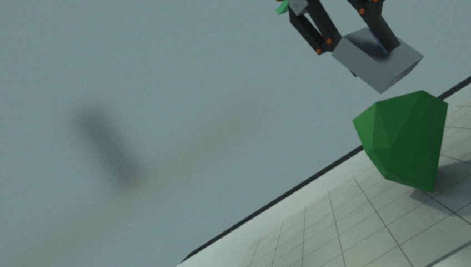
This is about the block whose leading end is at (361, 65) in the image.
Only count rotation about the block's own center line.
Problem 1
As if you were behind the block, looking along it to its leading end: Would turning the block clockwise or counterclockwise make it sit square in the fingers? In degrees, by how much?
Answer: 16° counterclockwise
